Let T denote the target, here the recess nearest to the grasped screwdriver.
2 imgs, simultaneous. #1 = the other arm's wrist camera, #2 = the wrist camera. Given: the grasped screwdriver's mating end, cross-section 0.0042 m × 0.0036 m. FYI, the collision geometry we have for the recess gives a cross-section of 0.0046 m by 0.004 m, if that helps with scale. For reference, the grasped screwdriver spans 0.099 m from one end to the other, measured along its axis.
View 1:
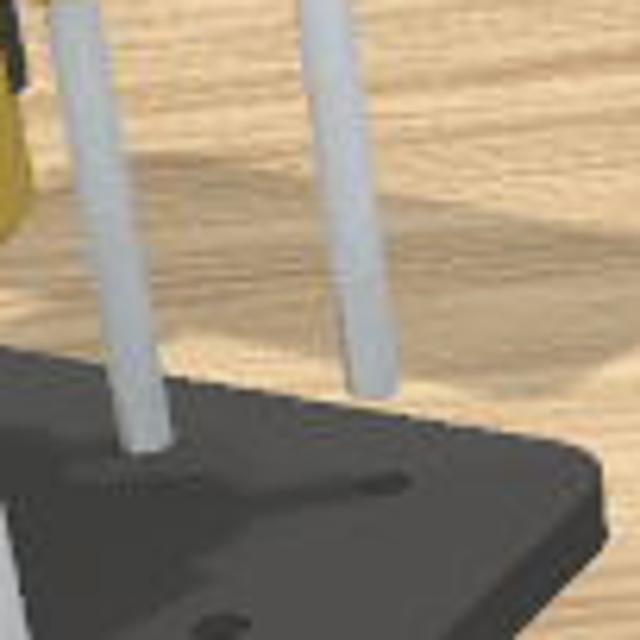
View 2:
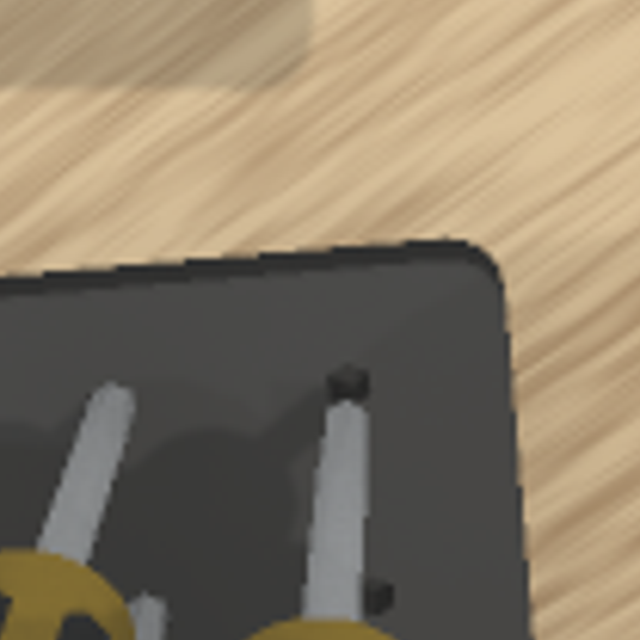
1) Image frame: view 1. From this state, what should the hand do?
Turn the grasped screwdriver 10.3° anticlockwise, as seen from its rear end. Then guide it straight in.
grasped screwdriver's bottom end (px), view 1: x=373, y=392
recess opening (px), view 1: x=383, y=484
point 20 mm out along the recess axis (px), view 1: x=352, y=247
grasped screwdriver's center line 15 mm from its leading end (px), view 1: x=349, y=210
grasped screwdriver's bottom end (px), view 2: x=346, y=420
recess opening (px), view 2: x=348, y=385
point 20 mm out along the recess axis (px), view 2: x=341, y=483
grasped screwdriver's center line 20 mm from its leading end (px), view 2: x=338, y=527
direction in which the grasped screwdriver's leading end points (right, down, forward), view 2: [0.01, -0.37, 0.93]
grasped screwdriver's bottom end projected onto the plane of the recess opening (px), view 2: x=349, y=383
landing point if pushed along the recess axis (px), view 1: x=385, y=483
